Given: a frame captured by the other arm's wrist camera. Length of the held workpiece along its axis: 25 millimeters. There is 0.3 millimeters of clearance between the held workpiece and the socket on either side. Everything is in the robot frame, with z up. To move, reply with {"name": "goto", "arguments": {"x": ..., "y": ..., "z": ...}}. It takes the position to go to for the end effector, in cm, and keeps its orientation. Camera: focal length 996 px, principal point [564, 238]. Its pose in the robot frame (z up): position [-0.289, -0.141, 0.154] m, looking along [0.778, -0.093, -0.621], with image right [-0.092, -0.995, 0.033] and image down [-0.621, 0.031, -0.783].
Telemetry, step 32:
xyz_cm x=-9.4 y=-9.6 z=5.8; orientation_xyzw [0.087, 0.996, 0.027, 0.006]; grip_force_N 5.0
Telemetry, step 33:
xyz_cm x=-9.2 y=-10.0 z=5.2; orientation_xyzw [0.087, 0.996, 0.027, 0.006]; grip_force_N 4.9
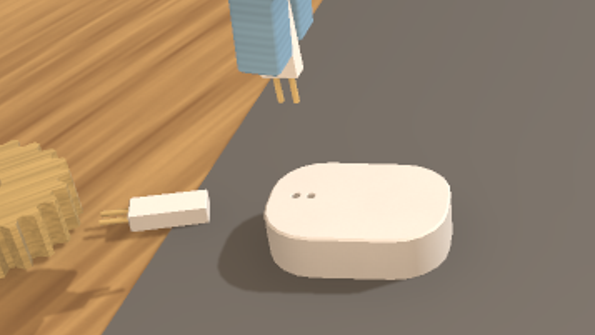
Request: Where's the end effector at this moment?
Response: x=-9.2 y=-10.0 z=5.2
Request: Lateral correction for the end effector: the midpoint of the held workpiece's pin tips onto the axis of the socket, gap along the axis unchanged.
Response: {"name": "goto", "arguments": {"x": -9.1, "y": -10.0, "z": 5.2}}
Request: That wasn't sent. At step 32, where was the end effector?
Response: x=-9.4 y=-9.6 z=5.8
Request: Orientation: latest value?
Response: [0.087, 0.996, 0.027, 0.006]
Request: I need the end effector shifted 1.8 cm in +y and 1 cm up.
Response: {"name": "goto", "arguments": {"x": -9.2, "y": -8.2, "z": 6.2}}
